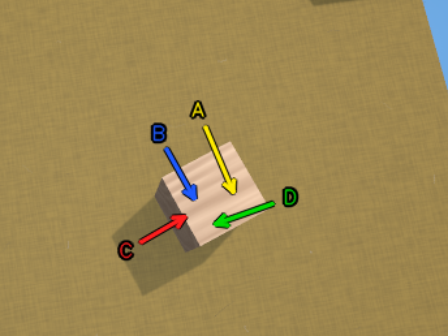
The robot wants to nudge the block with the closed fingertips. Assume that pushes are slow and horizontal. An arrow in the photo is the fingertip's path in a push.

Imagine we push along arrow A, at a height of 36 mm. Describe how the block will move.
It slides, and turns clockwise by about 50° (seen from above).

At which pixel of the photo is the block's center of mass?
(206, 201)

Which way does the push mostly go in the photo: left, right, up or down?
down

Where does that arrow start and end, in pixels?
From (205, 127) to (233, 191)
